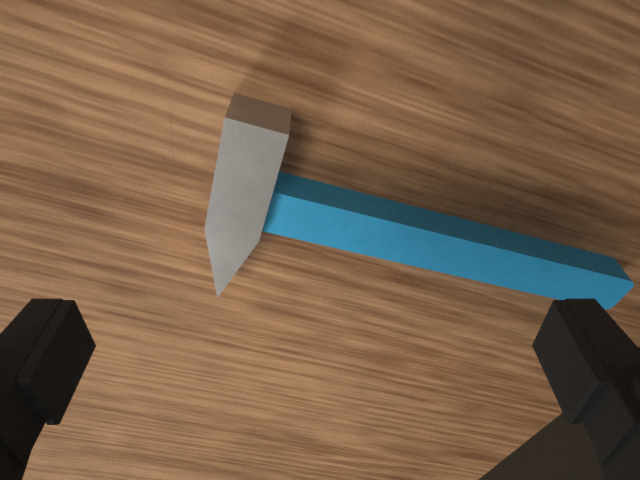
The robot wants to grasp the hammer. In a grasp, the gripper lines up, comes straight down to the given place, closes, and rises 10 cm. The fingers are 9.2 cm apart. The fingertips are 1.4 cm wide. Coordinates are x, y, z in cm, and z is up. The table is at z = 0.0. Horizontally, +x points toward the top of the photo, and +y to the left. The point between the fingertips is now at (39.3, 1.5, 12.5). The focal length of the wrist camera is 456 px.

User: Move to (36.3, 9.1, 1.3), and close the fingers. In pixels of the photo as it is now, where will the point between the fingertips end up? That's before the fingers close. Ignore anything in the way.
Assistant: (143, 172)

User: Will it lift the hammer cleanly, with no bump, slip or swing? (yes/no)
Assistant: no

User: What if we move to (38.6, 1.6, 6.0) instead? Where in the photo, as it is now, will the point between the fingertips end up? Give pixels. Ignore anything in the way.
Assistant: (312, 183)

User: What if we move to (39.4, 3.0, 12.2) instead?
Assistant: (243, 309)

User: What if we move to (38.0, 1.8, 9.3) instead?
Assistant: (304, 266)
